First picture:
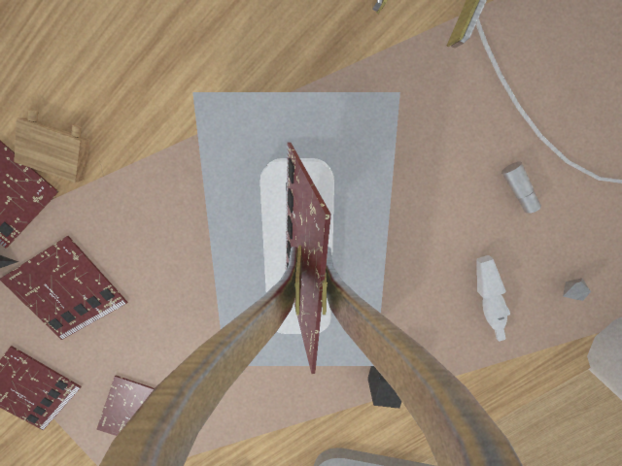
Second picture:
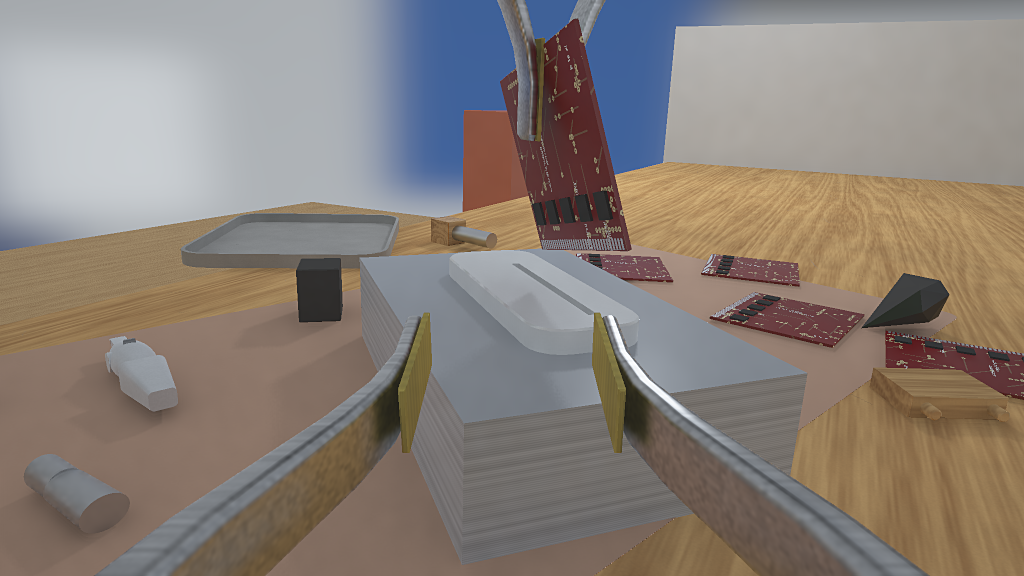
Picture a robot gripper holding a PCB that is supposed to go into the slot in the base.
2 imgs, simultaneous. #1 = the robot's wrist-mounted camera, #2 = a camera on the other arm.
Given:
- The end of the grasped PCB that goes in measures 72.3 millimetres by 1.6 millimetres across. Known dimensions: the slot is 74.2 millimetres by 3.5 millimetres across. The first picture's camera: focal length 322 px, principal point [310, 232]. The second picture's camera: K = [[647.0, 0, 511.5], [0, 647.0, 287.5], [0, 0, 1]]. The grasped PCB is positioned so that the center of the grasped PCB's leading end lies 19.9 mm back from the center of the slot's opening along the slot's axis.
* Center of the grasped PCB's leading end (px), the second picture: [580, 249]

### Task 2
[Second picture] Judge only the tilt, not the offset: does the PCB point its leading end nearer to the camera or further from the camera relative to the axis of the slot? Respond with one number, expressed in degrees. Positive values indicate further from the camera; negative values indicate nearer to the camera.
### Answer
-6

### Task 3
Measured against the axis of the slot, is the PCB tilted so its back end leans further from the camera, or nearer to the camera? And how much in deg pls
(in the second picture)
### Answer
Further, 6°
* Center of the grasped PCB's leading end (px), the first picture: [287, 212]
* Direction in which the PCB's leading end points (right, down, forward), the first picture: [-0.22, -0.53, 0.82]

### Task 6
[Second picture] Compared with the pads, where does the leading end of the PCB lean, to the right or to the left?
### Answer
Right

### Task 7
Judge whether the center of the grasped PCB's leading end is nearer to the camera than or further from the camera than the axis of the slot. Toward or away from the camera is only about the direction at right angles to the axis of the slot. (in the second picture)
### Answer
Nearer

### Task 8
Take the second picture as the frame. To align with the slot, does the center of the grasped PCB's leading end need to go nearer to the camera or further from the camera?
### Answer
Further
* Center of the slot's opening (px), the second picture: [548, 285]
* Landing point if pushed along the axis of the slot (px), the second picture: [576, 304]
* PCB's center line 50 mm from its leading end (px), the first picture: [308, 276]
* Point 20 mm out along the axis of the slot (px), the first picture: [288, 258]
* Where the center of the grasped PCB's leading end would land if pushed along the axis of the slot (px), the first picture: [290, 202]
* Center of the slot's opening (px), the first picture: [290, 244]
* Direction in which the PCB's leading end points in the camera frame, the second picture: [0.25, 0.96, 0.14]

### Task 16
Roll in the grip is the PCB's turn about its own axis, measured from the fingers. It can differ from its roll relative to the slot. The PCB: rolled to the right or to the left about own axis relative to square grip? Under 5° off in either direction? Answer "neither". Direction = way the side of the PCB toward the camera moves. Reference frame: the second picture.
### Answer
neither
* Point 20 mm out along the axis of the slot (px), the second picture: [551, 235]
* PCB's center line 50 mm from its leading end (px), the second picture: [545, 106]

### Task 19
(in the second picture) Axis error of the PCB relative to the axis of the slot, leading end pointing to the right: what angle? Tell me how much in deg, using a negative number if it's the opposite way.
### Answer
17

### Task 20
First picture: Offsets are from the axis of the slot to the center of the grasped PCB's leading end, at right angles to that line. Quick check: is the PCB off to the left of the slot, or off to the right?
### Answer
It's off to the left.

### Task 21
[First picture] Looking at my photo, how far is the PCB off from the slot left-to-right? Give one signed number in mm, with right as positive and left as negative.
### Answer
-4.6 mm

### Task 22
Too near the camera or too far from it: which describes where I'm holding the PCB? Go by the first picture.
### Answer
Too near the camera.
